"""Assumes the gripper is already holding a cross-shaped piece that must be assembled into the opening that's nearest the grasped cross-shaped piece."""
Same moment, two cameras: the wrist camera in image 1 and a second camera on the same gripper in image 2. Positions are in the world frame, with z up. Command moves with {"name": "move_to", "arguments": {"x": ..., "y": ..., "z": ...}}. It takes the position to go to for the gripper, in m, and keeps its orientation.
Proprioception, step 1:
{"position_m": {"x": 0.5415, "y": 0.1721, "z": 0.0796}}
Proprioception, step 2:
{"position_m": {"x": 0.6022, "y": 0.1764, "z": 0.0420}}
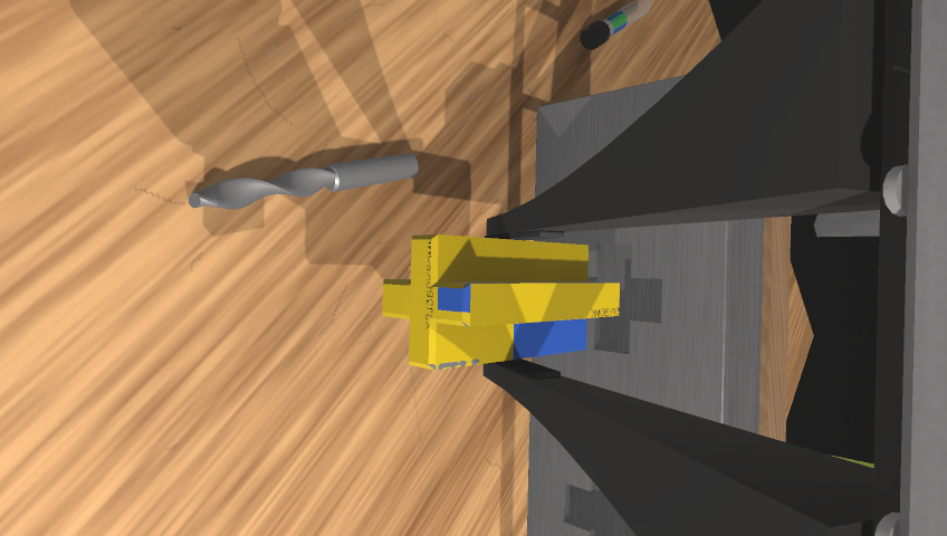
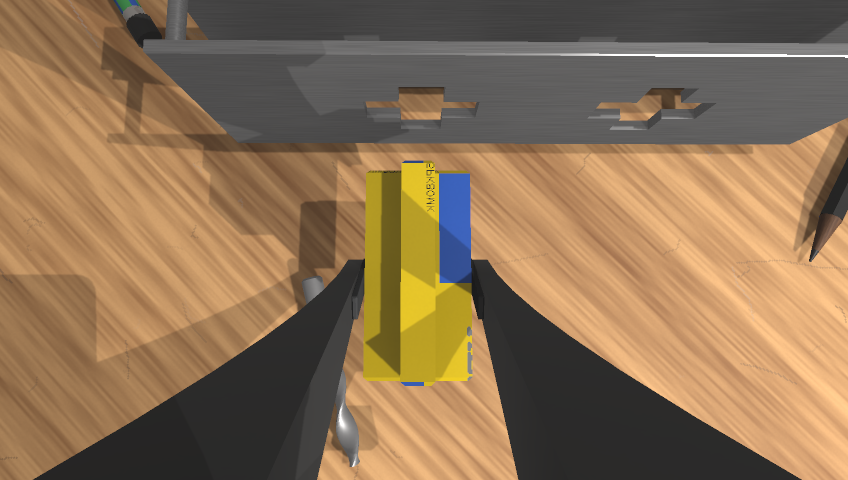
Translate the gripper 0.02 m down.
{"name": "move_to", "arguments": {"x": 0.6022, "y": 0.1764, "z": 0.0220}}
